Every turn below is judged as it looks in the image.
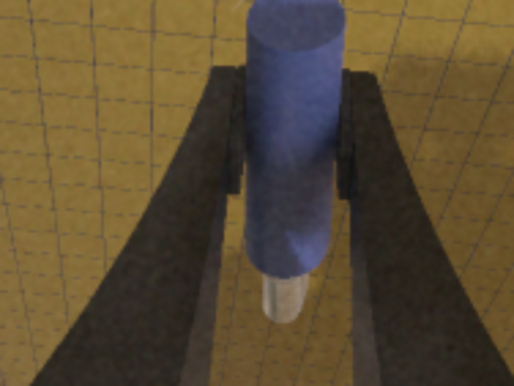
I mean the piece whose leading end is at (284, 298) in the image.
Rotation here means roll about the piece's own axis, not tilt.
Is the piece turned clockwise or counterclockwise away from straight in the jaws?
clockwise
